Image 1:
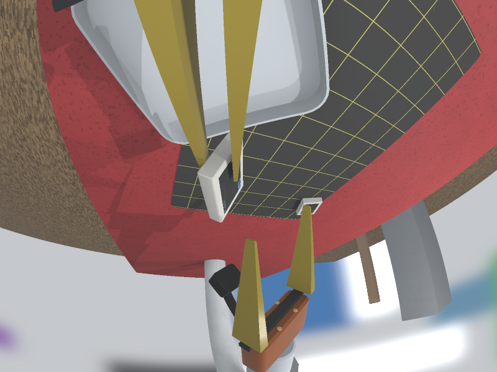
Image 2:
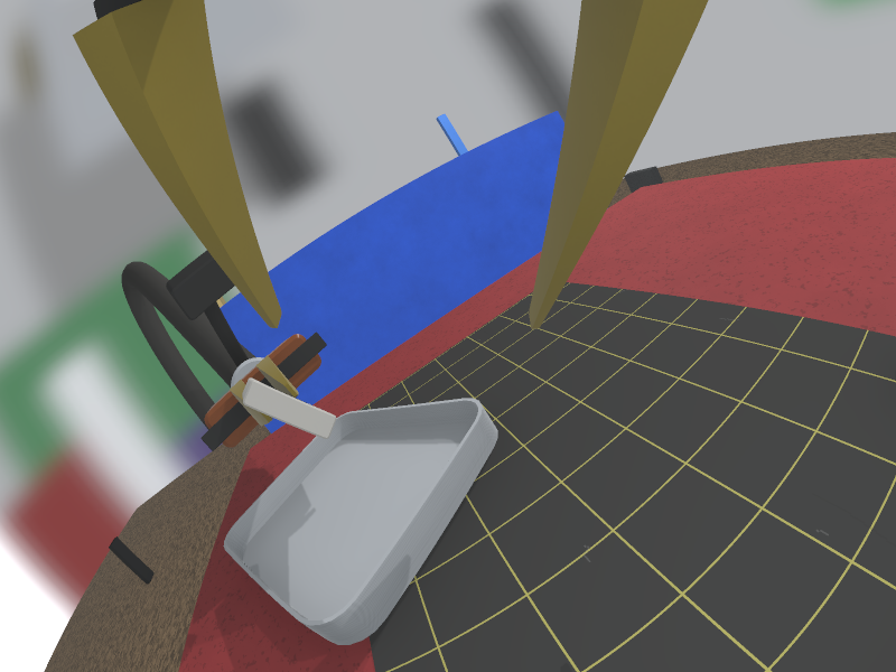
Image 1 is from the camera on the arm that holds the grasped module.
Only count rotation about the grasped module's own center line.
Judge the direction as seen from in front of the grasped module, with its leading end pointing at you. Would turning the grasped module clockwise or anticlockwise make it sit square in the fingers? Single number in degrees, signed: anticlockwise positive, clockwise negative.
-25

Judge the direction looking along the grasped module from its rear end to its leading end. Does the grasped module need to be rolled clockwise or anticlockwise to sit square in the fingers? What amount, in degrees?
anticlockwise, 25°

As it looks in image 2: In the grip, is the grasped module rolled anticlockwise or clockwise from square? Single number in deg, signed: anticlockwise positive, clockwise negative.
+25
